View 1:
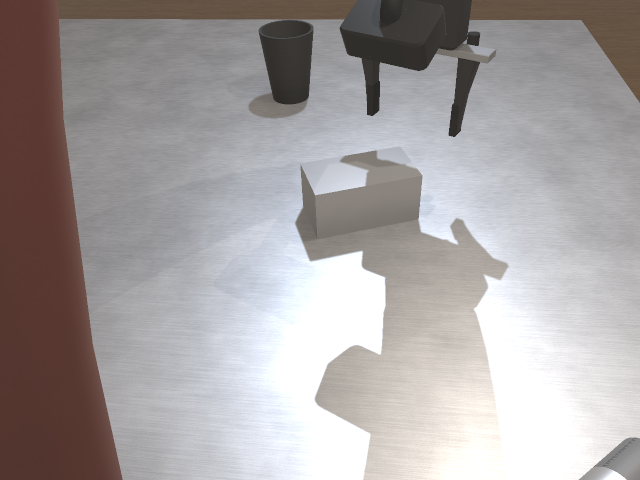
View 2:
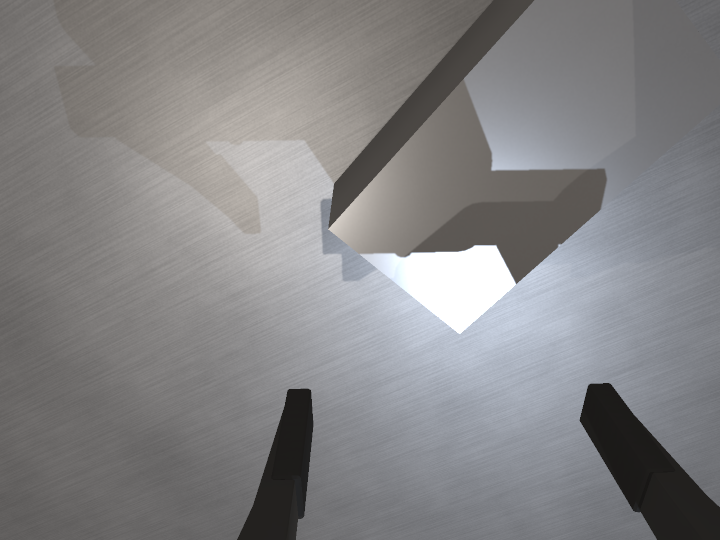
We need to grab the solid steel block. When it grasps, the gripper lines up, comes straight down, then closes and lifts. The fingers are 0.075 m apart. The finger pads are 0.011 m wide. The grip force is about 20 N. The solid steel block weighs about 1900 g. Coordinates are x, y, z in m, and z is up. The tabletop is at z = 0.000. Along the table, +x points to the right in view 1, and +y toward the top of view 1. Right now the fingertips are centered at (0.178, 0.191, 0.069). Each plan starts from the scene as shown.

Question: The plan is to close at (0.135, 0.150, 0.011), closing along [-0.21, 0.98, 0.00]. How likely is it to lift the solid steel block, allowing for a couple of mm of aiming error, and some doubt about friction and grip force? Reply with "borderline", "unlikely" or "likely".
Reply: borderline

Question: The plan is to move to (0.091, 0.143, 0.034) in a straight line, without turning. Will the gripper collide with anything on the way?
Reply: Yes
